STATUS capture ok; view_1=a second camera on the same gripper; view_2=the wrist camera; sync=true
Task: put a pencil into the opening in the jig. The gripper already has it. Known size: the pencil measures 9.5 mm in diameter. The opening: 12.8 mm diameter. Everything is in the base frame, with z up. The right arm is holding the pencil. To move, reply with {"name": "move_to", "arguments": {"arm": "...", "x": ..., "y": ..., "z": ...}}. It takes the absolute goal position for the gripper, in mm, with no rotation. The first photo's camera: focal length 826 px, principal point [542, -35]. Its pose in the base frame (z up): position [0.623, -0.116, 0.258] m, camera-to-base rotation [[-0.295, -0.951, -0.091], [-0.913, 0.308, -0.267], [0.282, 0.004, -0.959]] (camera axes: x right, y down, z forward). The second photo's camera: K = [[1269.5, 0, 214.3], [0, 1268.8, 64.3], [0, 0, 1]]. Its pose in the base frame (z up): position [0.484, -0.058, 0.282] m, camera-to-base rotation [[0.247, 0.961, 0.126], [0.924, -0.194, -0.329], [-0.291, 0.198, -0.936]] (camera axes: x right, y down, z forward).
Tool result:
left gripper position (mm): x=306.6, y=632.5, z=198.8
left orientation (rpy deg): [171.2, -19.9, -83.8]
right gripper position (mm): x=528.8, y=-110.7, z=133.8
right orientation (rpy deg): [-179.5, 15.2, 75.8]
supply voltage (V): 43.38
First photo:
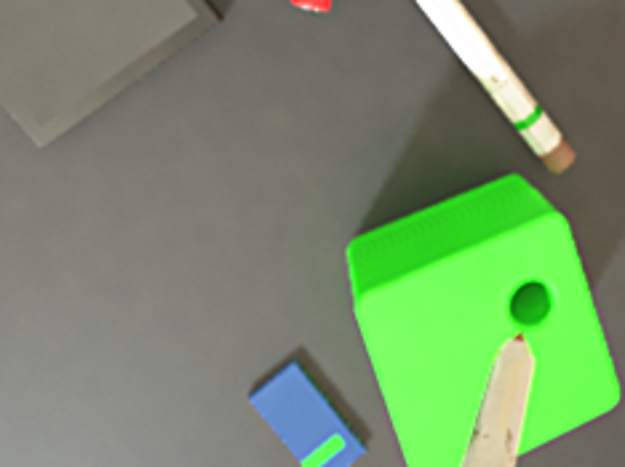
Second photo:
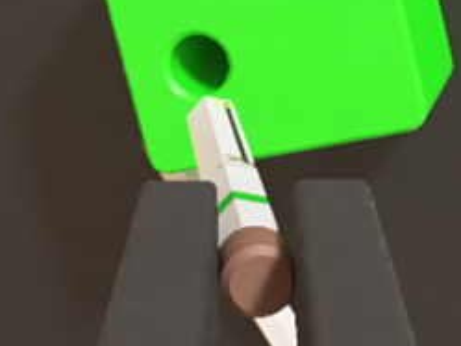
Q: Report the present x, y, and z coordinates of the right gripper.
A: x=528.8, y=-110.7, z=133.8
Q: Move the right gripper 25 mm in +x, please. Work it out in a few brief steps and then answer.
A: Now at x=528.8, y=-110.7, z=133.8
Move by x=25.0, y=0.0, z=0.0
x: 528.8 + 25.0 = 553.8
y: -110.7 + 0.0 = -110.7
z: 133.8 + 0.0 = 133.8
So: {"name": "move_to", "arguments": {"arm": "right", "x": 553.8, "y": -110.7, "z": 133.8}}
